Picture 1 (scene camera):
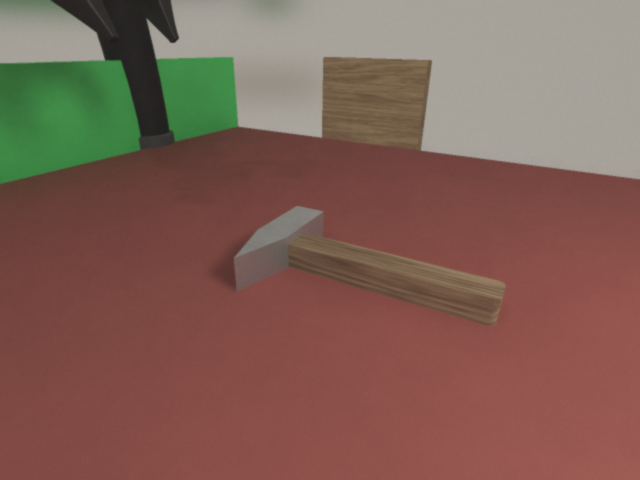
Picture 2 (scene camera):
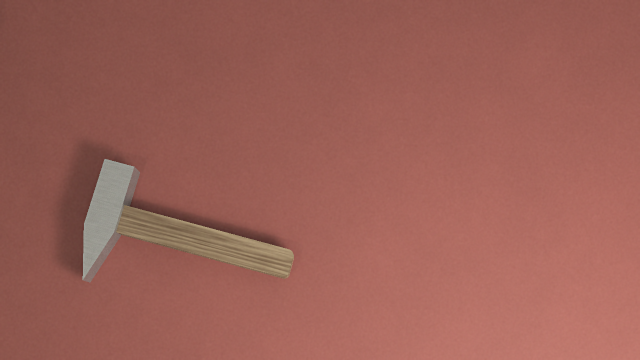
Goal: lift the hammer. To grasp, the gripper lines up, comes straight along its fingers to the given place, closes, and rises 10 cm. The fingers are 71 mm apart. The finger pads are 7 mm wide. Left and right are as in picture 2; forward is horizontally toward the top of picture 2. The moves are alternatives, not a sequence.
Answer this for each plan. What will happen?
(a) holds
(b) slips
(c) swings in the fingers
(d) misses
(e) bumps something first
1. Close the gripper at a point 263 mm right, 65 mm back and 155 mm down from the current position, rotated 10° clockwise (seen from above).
c
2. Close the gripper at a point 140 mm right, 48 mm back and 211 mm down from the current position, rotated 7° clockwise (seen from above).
e
